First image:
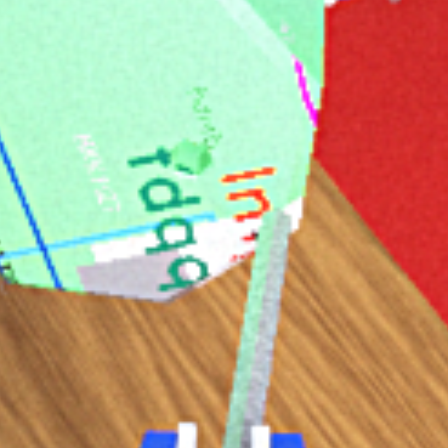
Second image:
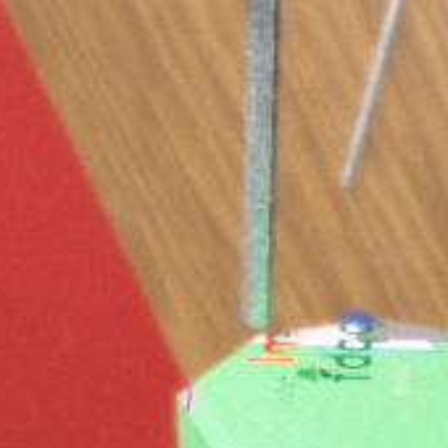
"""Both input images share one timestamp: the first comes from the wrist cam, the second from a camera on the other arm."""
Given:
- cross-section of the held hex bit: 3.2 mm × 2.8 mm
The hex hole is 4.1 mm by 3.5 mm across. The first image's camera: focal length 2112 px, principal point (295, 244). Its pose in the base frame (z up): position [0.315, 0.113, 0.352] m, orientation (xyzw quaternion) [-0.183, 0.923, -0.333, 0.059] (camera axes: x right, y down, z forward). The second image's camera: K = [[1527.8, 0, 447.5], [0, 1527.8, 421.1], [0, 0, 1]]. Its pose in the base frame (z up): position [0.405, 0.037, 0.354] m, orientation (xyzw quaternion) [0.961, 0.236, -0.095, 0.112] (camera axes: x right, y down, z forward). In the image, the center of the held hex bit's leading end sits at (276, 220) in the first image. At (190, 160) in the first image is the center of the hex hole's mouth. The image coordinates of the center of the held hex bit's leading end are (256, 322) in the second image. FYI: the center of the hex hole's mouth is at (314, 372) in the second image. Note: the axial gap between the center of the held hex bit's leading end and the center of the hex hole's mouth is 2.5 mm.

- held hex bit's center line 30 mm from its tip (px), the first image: (245, 422)
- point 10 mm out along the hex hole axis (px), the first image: (182, 223)
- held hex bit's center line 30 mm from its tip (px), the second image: (263, 39)
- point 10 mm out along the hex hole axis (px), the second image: (315, 280)
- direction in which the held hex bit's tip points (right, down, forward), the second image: [-0.08, 0.88, 0.47]
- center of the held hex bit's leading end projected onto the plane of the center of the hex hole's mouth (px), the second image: (256, 345)
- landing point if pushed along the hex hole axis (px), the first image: (277, 204)

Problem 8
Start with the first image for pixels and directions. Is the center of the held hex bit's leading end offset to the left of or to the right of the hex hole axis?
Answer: right

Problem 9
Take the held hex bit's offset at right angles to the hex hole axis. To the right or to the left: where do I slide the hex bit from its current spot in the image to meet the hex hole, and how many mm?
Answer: To the left, 8.5 mm

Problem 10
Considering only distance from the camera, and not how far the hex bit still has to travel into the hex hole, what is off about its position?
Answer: It is too far from the camera

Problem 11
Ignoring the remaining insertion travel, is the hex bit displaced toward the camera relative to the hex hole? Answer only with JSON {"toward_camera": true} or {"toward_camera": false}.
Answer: {"toward_camera": false}

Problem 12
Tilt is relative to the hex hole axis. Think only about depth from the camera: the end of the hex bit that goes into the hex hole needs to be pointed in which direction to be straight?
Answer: Toward the camera

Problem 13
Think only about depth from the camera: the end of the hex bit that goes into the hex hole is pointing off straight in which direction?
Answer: Away from the camera

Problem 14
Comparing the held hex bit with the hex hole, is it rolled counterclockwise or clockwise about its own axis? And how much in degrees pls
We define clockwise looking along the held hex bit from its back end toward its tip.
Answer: Unclear from this view: probably between 40° clockwise and 10° clockwise. I'd look again from closer, or from another side.

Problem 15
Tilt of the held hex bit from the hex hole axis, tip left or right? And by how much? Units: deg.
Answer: right, 3°

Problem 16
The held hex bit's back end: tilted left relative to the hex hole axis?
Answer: yes

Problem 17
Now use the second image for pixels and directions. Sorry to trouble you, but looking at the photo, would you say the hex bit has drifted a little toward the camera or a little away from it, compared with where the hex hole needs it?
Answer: away

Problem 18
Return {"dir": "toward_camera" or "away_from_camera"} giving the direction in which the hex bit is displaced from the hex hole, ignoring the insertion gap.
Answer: {"dir": "away_from_camera"}

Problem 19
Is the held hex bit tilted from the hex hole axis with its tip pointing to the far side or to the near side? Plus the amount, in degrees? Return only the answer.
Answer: far side, 3°

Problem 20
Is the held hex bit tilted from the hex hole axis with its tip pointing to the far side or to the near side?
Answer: far side
